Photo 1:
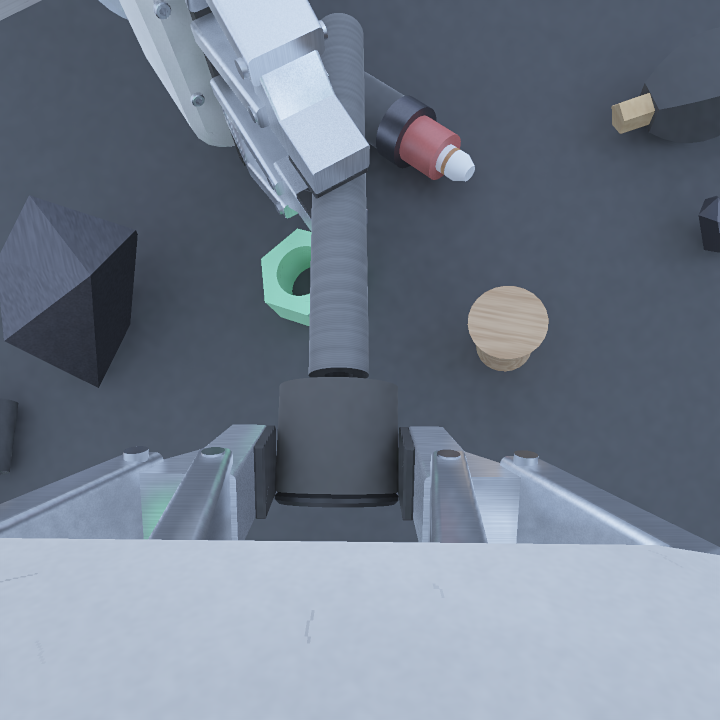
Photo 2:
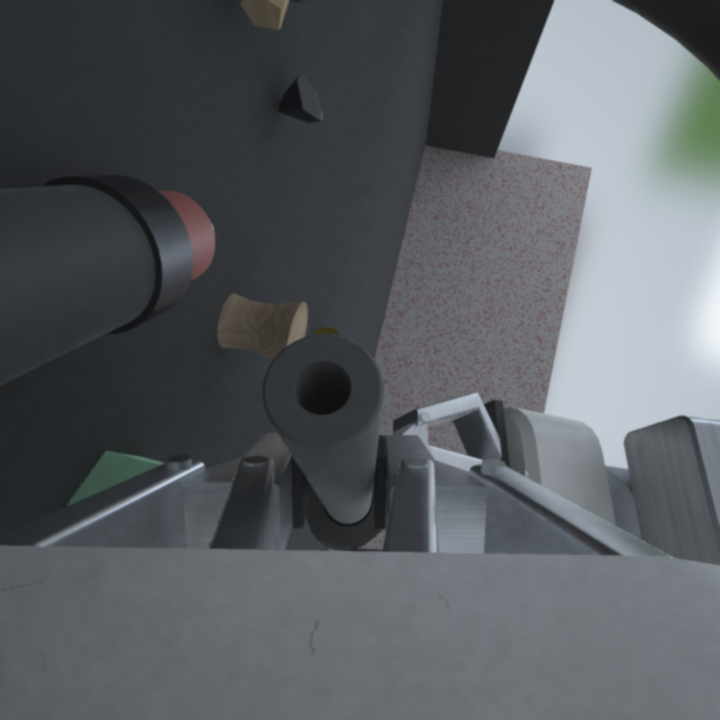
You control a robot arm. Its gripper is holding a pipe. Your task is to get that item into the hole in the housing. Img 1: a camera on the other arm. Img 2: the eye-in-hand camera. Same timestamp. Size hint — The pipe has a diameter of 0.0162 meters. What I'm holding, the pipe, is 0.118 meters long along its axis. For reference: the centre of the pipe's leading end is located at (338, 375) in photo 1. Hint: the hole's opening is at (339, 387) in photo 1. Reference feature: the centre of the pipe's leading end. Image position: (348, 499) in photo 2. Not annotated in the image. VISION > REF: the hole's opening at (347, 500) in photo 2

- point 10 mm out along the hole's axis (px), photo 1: (339, 351)
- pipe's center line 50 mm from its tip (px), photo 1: (339, 212)
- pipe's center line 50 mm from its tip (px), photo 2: (342, 475)
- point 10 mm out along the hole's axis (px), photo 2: (349, 496)
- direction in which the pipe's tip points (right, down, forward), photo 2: [0.01, 0.38, 0.92]
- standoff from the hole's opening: 3.2 mm
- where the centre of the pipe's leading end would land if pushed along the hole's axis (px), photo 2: (347, 500)
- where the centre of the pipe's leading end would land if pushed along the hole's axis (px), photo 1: (338, 387)
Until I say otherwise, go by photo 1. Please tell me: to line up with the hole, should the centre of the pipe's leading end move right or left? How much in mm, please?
right, 0.1 mm
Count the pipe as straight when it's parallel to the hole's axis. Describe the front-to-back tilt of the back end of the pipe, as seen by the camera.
Leaning away from the camera
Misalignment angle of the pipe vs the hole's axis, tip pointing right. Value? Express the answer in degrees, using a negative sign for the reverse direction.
1
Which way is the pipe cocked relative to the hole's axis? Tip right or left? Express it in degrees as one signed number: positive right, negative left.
1
